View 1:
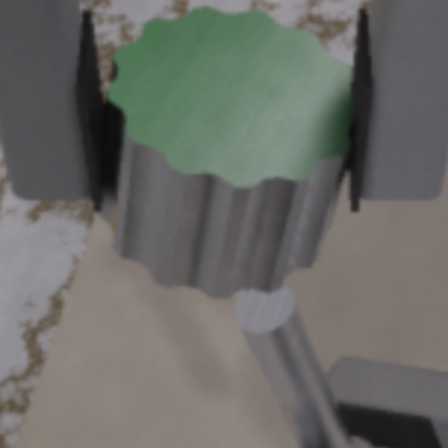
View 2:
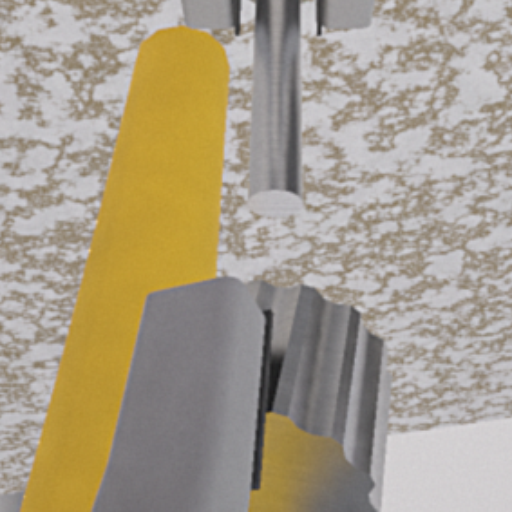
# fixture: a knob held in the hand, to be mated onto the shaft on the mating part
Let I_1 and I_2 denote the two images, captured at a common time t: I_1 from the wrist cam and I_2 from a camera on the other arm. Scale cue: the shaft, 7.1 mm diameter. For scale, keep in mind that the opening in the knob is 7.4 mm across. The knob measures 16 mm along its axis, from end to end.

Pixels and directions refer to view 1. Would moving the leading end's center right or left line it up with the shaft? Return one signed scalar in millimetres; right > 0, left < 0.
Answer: 1

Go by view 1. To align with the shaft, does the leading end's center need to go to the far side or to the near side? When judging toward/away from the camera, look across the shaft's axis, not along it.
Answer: far side
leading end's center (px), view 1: (214, 206)
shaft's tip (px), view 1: (264, 306)
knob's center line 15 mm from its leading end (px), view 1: (234, 98)
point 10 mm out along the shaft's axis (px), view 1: (240, 253)
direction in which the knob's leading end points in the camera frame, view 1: [-0.13, 0.62, 0.77]
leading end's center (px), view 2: (285, 359)
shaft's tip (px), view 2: (275, 204)
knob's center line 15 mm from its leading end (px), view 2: (258, 482)
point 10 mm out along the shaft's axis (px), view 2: (274, 277)
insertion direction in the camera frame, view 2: [0.00, -0.78, 0.63]
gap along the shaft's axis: 20 mm
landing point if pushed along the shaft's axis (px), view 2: (286, 202)
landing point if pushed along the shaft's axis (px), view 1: (263, 317)
